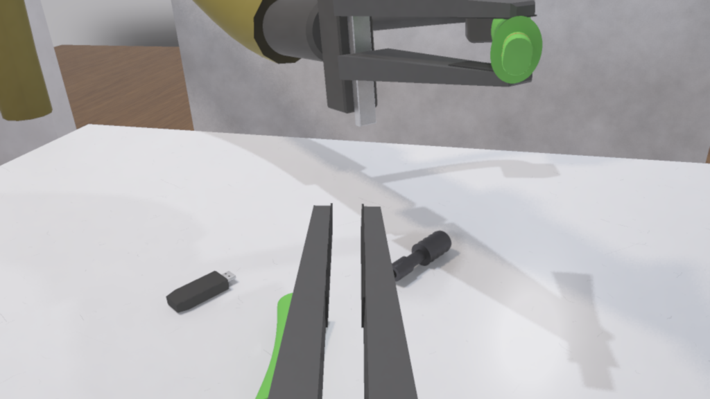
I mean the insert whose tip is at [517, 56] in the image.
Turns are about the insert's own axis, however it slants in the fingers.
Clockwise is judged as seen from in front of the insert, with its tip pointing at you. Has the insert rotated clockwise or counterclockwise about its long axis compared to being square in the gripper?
clockwise
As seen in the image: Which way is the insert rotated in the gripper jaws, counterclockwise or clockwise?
clockwise
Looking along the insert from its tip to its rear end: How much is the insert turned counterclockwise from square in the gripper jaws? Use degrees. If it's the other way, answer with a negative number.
-8
